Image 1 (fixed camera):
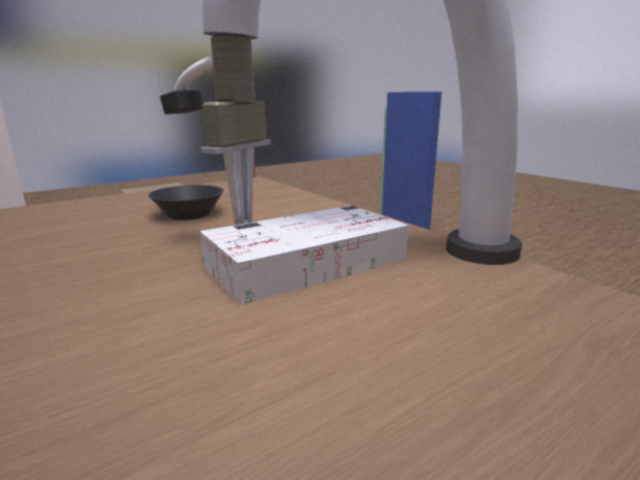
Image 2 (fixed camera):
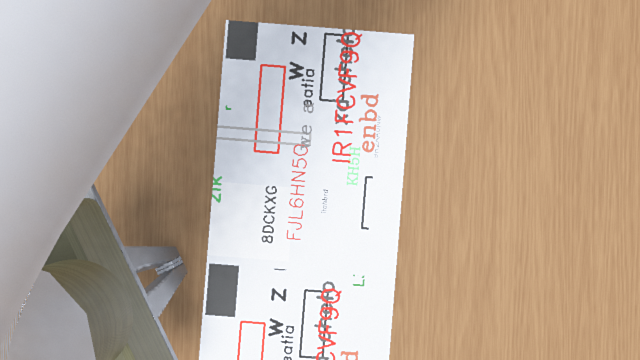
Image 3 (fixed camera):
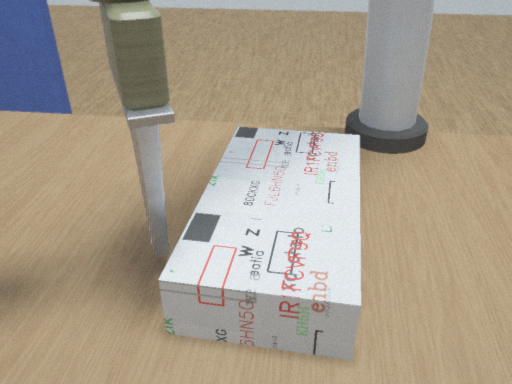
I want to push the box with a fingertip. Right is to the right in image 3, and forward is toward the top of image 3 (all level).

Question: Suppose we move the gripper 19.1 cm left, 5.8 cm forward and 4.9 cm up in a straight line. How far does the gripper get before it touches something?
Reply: All the way
